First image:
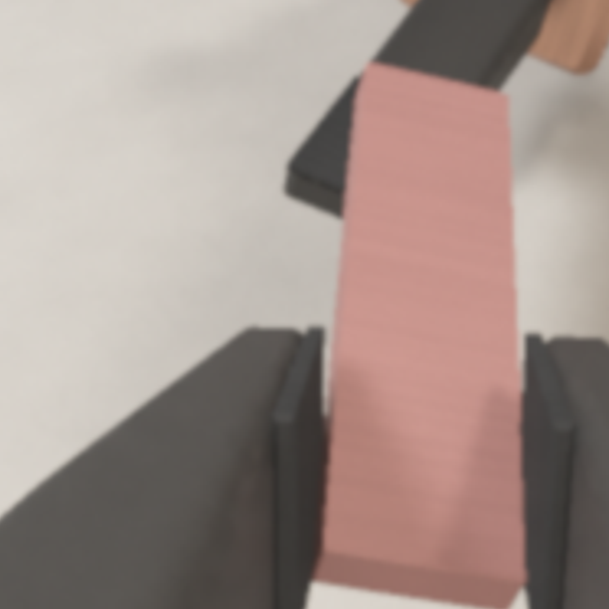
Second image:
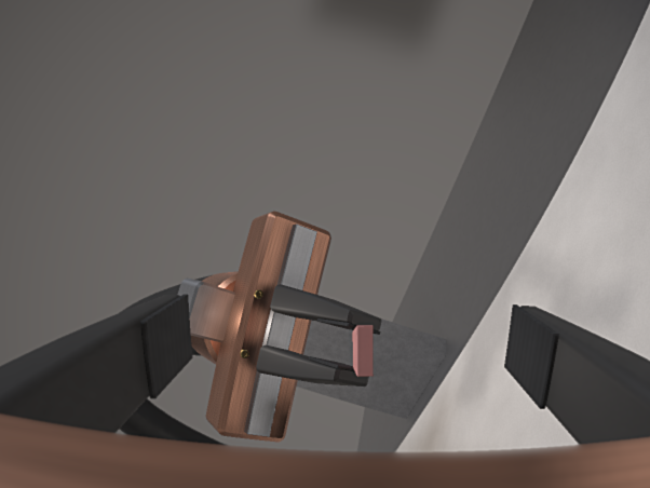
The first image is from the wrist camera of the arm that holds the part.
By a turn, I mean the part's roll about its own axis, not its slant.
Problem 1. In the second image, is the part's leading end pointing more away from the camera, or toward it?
Toward
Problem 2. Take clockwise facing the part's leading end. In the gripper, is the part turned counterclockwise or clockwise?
Counterclockwise
